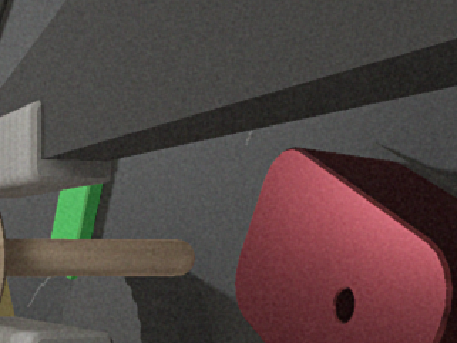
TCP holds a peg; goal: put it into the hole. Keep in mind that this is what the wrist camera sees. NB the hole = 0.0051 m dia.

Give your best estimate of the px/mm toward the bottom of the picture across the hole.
6.8
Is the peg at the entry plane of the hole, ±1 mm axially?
No
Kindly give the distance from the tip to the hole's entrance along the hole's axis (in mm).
28.6 mm
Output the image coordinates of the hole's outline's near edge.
(353, 306)
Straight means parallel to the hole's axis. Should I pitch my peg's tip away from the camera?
No.
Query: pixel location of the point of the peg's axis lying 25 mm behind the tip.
(15, 257)
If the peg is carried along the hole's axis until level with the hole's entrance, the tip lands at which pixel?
(381, 279)
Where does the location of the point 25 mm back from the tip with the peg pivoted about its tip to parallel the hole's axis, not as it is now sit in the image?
(11, 236)
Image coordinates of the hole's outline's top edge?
(345, 288)
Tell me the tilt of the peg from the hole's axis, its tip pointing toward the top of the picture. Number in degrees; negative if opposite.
6
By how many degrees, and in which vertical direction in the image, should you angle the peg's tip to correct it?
6° down
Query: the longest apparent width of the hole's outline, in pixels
34 px
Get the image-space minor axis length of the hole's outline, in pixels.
20 px
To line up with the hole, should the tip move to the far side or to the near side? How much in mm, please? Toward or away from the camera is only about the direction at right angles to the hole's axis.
Far side, 8.1 mm
